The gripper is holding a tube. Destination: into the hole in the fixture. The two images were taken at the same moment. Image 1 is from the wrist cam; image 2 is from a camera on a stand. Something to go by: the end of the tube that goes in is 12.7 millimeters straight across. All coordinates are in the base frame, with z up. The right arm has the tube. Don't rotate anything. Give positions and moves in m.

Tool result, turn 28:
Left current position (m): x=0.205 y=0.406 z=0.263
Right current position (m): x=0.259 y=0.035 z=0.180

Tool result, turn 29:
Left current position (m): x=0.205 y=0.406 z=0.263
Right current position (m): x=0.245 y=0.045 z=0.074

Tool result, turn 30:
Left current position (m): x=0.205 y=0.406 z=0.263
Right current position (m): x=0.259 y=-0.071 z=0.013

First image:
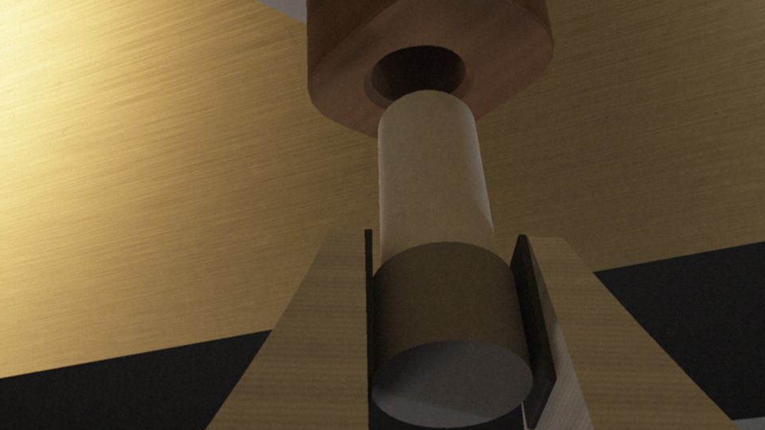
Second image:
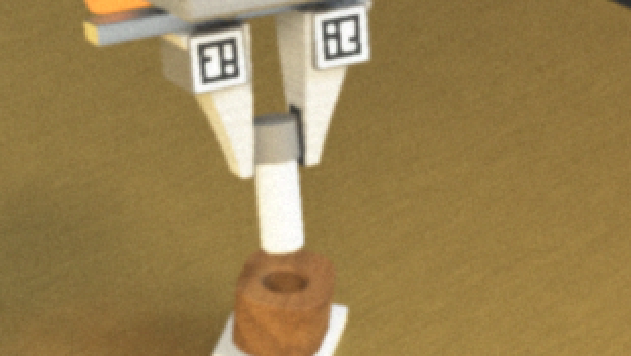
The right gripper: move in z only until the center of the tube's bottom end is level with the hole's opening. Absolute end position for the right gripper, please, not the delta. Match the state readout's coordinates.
x=0.259 y=-0.071 z=0.003
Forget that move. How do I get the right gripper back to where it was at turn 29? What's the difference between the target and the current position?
x=-0.014 y=0.116 z=0.061
